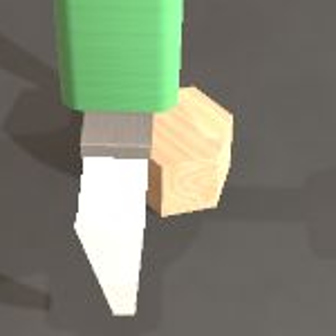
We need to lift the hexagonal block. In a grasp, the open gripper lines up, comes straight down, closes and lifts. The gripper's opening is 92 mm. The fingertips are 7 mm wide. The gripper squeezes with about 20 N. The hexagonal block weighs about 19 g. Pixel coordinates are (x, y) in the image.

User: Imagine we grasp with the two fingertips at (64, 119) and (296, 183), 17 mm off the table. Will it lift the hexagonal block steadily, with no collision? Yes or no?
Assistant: Yes
